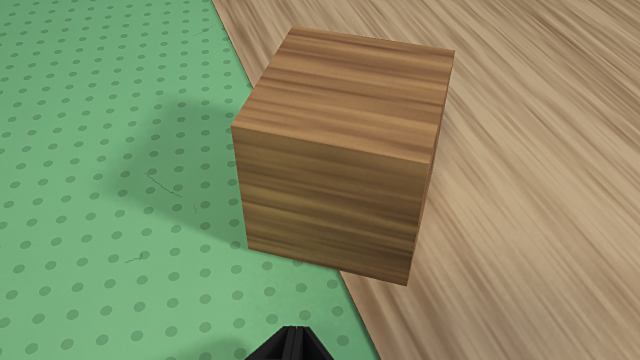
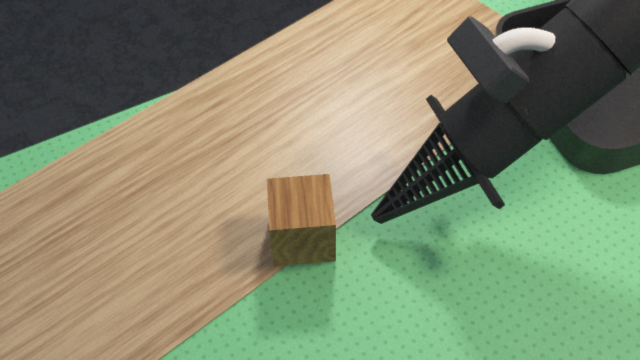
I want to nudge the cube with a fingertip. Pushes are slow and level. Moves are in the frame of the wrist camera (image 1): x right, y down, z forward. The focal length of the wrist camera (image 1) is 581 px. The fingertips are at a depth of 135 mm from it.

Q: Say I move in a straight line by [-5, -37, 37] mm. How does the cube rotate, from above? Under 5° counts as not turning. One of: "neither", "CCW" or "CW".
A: CW
